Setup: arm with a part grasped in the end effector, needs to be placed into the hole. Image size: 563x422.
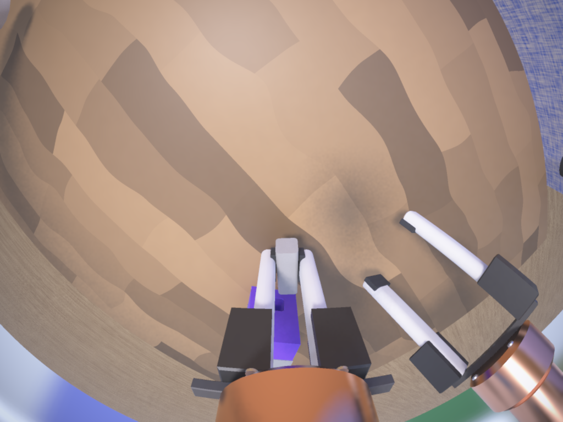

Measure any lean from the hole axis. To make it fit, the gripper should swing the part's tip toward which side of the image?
Left
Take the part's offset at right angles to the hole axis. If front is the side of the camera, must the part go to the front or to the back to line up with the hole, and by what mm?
To the back, 7 mm.
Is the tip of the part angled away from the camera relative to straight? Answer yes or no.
yes
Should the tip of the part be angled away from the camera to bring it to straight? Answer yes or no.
no
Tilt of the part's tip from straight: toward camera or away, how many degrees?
Away, 12°
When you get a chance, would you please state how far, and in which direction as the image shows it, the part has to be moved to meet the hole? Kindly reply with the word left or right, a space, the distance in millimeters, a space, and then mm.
left 6 mm
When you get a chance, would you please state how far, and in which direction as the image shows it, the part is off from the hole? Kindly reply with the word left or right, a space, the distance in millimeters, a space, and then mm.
right 6 mm
